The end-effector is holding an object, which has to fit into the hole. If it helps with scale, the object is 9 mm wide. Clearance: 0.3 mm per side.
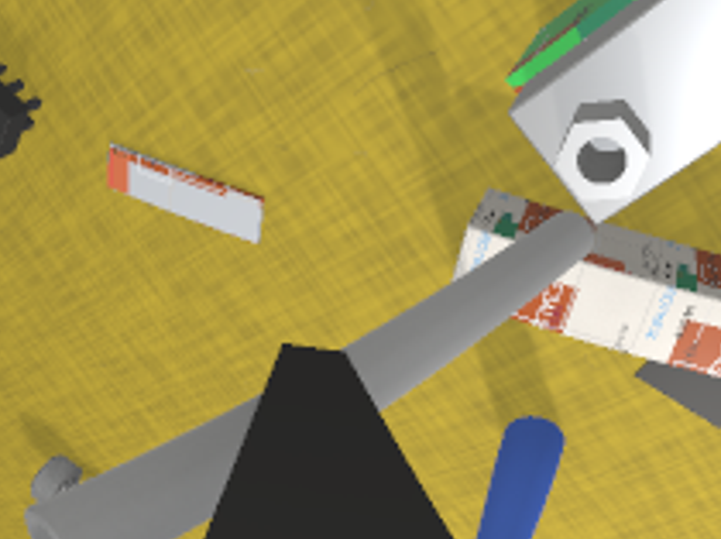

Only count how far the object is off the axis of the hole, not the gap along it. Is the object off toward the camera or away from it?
away
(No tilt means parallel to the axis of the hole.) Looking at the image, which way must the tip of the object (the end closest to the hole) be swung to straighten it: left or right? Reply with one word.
left
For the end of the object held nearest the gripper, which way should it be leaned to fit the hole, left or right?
right
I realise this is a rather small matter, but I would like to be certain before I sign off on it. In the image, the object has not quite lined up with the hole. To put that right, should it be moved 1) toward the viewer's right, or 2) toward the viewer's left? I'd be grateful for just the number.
1
